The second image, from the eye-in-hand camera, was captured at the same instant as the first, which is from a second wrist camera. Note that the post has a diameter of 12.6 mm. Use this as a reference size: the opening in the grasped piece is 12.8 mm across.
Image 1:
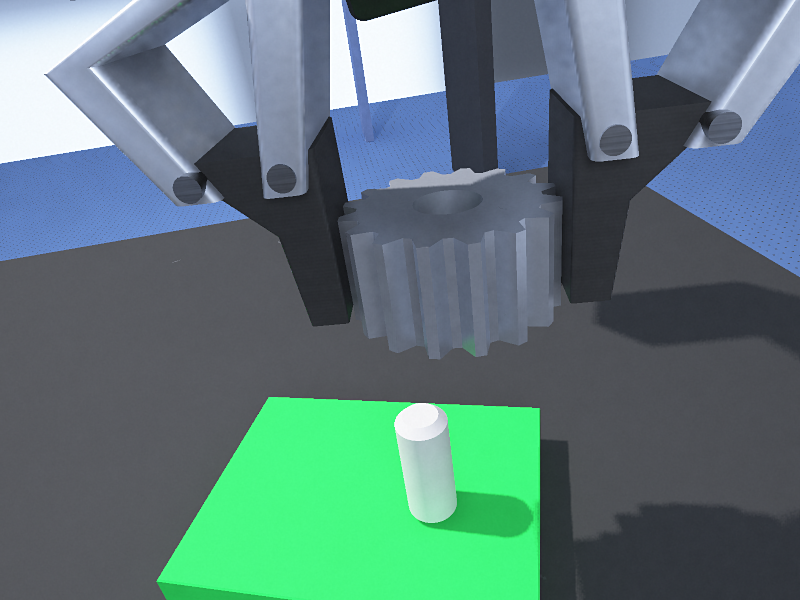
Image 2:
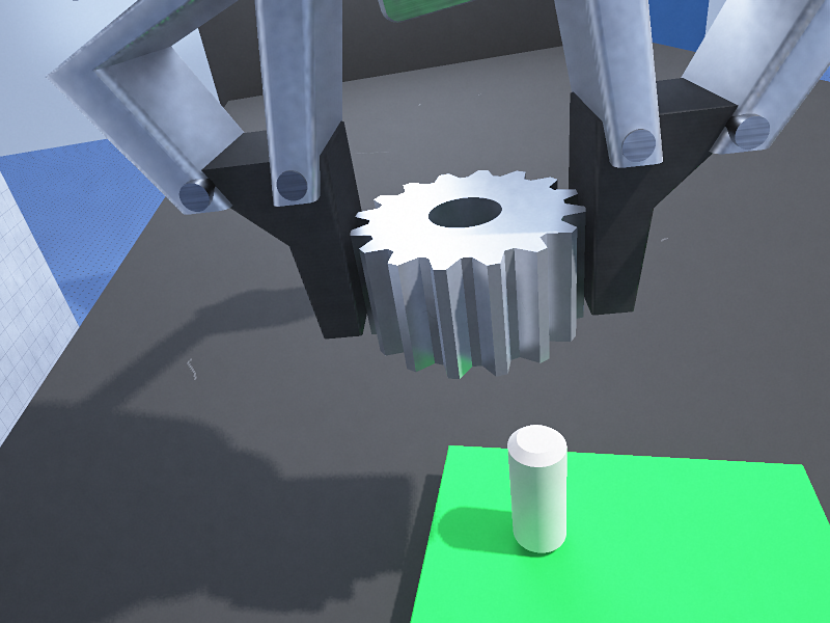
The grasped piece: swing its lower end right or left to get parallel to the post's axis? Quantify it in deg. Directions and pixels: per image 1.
0 deg
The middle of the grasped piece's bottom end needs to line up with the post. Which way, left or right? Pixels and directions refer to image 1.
Left
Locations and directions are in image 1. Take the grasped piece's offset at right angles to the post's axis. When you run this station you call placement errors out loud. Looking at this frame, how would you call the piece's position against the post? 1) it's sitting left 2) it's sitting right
2
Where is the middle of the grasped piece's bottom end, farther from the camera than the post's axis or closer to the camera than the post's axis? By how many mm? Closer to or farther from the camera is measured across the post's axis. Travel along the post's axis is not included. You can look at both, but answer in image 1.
3.3 mm closer
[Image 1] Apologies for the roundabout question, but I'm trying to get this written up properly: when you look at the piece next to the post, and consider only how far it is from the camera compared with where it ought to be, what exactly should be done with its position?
Move it farther from the camera
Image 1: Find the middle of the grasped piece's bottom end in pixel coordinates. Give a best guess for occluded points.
[455, 300]
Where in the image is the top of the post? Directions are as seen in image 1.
[420, 415]
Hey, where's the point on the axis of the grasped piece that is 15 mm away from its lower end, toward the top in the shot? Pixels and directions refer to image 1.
[449, 230]
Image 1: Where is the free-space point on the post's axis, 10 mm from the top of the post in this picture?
[415, 381]
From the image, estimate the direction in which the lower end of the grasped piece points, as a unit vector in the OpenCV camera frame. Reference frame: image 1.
[0.12, 0.87, 0.48]
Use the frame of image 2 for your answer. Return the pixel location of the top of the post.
[536, 438]
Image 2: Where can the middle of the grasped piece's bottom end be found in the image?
[474, 311]
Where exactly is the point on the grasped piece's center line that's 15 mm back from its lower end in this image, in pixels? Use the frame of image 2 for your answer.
[467, 241]
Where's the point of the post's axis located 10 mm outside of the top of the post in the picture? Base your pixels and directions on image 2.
[535, 402]
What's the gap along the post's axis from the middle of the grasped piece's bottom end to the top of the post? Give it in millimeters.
31.6 mm
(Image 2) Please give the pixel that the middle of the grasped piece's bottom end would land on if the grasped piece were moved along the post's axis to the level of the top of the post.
[485, 433]
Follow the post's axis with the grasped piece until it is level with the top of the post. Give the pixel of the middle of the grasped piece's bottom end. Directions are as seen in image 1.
[466, 419]
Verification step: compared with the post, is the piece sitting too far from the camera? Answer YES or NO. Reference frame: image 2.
YES
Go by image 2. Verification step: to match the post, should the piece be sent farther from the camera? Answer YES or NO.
NO
